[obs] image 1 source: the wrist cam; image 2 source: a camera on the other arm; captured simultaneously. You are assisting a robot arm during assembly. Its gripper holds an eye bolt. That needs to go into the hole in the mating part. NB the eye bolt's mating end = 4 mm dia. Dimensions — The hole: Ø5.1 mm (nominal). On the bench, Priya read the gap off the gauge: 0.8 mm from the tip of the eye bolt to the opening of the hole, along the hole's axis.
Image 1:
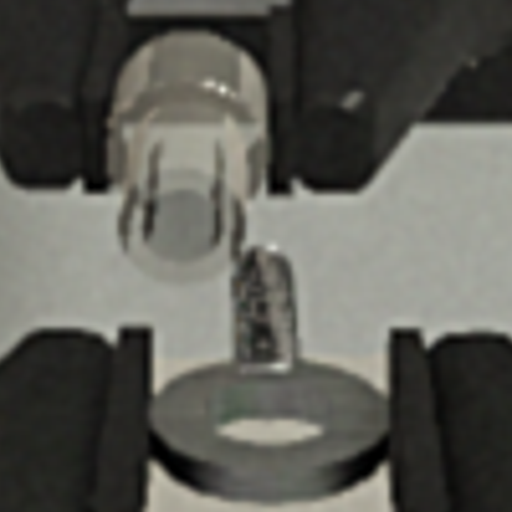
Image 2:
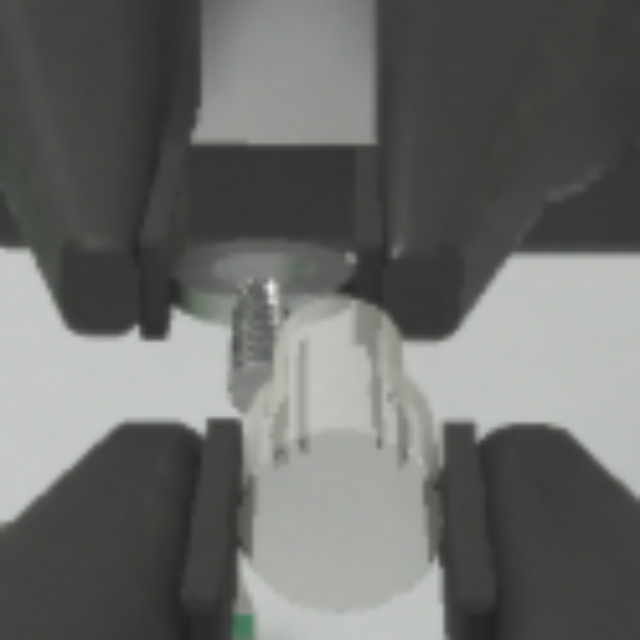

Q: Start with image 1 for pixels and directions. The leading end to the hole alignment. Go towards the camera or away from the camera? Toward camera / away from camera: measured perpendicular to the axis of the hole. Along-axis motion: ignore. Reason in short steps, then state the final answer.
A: Image 1: leading end at (262, 271), hole at (182, 227)
Image 2: leading end at (258, 391), hole at (338, 357)
Let g be the gap along the axis, d the offset away from image 1's camera, and s the offset to the right in image 1
s ≈ 5.2 mm
In image 1 it looks 2.5 mm out along the axis: 0.38 g + 0.92 d - 0.04 s = 2.5
In image 2 it looks -2.2 mm out along the axis: 0.37 g - 0.93 d = -2.2
Solving: g = 0.7 mm, d = 2.6 mm
Final answer: Towards

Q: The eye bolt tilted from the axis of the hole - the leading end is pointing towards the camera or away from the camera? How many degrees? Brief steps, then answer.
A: If it were straight, the eye bolt would be seen about 23° from end-on
It's seen about 25° from end-on
Its rear end leans 25 - 23 = 2° away from the camera, so its leading end points towards the camera
Final answer: Towards, 2 degrees
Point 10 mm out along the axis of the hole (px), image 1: (177, 290)
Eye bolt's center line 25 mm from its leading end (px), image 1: (271, 462)
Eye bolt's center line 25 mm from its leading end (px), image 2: (262, 267)
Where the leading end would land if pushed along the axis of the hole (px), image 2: (257, 396)
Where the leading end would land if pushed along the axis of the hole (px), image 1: (261, 267)
